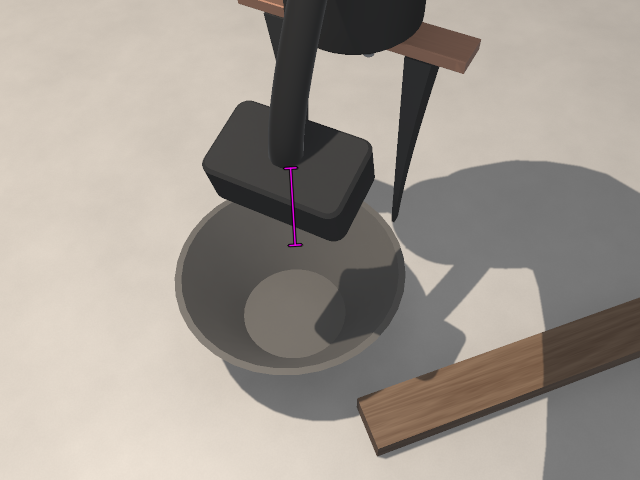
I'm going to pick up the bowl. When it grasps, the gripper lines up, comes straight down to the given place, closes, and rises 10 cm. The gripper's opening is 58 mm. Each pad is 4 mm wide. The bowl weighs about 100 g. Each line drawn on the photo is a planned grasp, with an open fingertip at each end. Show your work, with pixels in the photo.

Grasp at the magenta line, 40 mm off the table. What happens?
Open fingertips: (290, 168) and (295, 245)
Way in: clear.
The fingers overlap it by 10 mm from their tips.
Width at the pads: 8 mm
Once gripped, the pads press on it about 15° from head-on.
Weight: about 100 g
Center of mass: (293, 295), 55 mm horizontally from the middle of where it's gripped
That's more twist than the pads can resist.
Answer: It swings in the fingers, since they grip too far from its center of mass.
